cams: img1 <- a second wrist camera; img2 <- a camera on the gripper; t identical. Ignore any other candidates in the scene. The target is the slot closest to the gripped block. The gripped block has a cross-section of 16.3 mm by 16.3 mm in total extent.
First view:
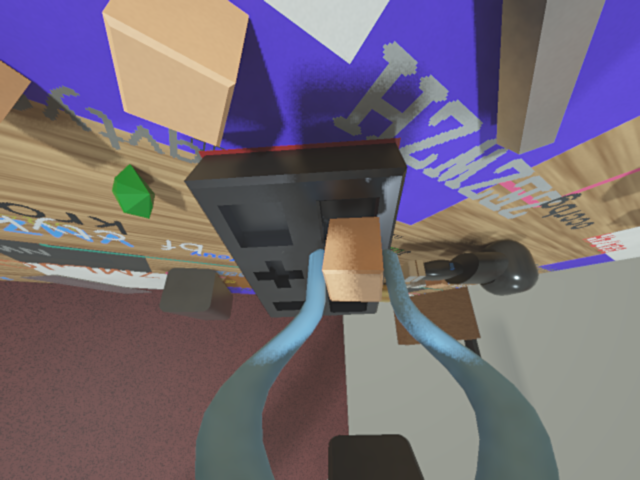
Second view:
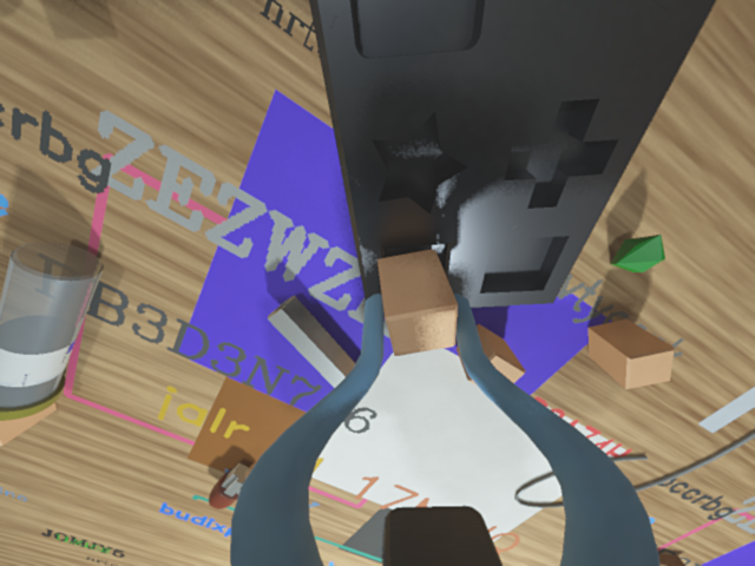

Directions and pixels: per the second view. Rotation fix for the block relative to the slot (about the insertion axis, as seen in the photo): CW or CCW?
CW
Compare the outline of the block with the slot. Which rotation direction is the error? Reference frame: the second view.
Counterclockwise
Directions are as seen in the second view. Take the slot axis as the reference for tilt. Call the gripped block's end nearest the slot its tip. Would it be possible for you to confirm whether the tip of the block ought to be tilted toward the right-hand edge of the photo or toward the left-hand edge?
It ought to be tilted toward the right-hand edge.
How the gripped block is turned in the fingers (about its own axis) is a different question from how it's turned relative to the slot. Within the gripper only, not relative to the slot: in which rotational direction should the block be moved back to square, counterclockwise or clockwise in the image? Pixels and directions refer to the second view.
Clockwise
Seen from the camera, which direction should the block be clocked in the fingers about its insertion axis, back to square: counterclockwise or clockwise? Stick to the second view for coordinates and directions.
clockwise
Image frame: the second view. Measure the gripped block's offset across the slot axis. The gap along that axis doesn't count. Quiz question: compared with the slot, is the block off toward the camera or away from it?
Toward it
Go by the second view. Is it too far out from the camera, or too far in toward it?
Too far in toward the camera, 3 mm.
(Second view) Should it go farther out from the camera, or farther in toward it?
Farther out from the camera, 3 mm.
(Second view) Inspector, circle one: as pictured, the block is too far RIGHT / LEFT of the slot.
Left
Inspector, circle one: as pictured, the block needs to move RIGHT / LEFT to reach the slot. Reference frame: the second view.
Right
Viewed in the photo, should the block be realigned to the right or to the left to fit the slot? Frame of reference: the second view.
Right
